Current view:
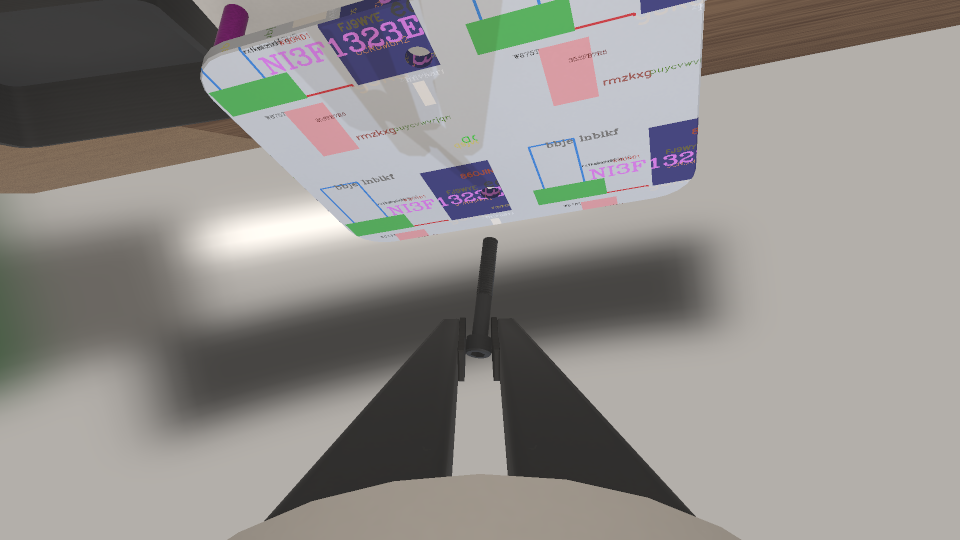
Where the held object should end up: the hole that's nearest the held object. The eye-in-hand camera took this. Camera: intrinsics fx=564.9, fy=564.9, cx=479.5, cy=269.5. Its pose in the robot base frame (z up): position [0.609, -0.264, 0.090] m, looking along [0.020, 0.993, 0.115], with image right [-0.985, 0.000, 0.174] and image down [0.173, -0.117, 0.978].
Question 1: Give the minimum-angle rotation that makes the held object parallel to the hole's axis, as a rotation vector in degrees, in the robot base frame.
[-2, -6, -3]

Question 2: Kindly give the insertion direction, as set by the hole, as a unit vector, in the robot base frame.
[-0.14, 0.54, -0.83]

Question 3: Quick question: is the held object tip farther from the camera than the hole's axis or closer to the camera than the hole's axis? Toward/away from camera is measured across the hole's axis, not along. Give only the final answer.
Farther

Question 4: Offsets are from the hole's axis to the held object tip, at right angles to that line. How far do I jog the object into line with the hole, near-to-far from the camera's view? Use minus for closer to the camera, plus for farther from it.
-2.5 mm

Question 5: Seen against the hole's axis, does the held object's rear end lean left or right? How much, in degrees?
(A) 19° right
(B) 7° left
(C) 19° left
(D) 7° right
B

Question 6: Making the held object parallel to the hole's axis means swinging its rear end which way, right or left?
Right

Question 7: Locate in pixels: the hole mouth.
(490, 192)

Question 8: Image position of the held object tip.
(490, 240)

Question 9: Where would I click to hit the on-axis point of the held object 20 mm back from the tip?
(482, 311)

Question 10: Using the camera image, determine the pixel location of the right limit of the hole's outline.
(500, 192)

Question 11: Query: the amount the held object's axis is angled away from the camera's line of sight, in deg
60

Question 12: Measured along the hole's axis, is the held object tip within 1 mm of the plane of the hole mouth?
No

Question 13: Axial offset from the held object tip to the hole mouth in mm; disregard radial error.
12.9 mm

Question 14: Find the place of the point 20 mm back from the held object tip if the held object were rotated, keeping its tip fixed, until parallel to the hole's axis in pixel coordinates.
(492, 313)

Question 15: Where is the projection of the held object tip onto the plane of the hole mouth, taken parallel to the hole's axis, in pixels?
(489, 198)
